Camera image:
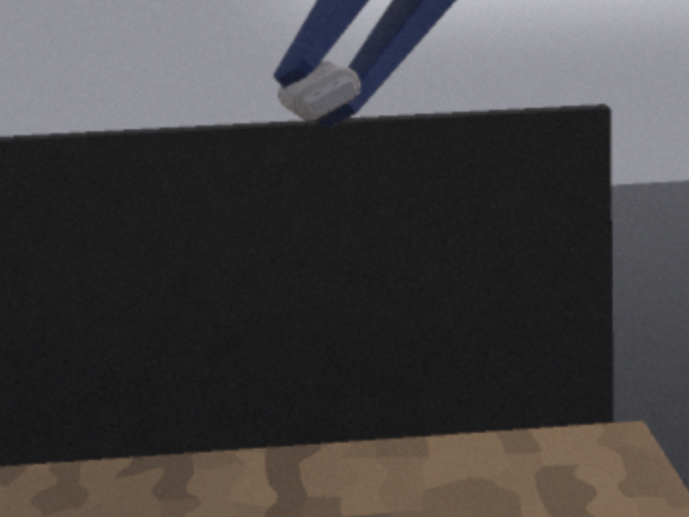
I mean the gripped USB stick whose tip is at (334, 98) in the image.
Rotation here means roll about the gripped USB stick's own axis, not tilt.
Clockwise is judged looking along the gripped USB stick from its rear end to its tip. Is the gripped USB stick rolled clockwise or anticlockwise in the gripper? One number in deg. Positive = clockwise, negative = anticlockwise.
-16
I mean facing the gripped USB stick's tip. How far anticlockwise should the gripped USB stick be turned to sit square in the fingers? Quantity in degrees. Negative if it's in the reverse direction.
+16
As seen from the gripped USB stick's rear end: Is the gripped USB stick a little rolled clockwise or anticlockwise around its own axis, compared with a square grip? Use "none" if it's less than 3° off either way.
anticlockwise
